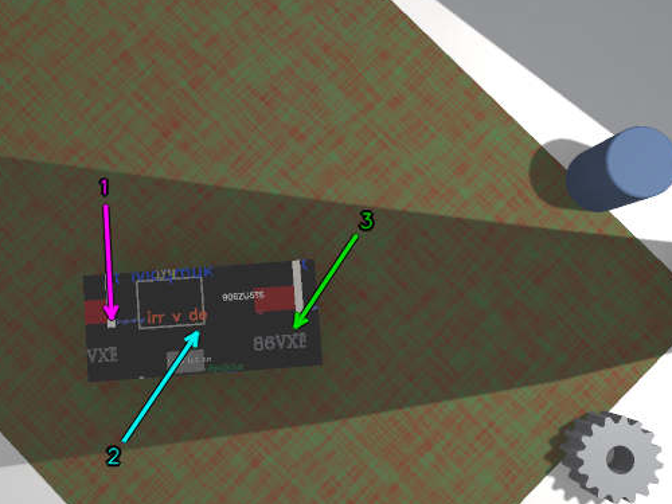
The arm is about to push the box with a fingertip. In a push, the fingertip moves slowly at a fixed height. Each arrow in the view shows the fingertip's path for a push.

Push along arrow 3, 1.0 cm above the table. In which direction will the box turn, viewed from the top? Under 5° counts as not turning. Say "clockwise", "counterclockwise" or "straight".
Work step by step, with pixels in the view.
The push goes from [355, 236] to [295, 326].
In the view, it goes mostly down.
The center of mass is at [204, 320].
The push's line passes right of the center of mass.
Pushing down, right of the center of mass, turns it clockwise.
Answer: clockwise
